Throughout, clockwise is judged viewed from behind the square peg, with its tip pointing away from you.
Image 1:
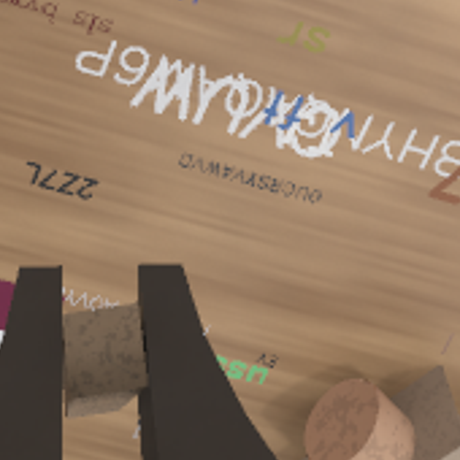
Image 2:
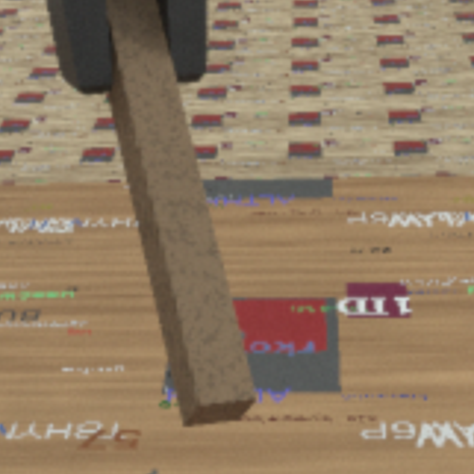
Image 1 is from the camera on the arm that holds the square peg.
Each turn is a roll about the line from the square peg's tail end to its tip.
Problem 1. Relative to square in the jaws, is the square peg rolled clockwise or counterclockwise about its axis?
counterclockwise
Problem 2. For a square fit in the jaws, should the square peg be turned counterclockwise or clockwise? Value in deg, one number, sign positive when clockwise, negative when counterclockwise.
7
